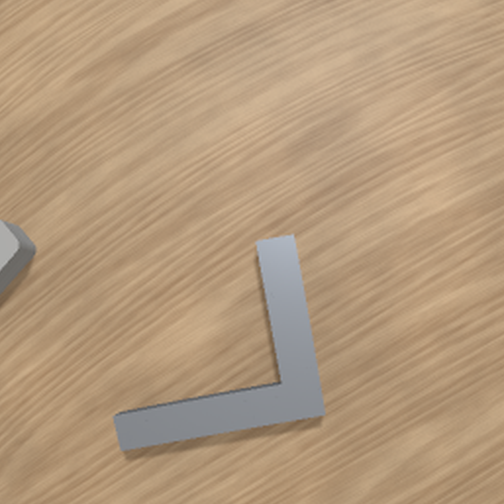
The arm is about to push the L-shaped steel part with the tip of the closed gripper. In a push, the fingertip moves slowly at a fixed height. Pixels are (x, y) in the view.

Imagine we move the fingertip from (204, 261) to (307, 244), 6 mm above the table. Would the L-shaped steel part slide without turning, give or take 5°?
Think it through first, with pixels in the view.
In the view, it goes mostly right.
The center of mass is at (245, 371).
The push's line passes above the center of mass.
Pushing right, above the center of mass, turns it clockwise.
Answer: No
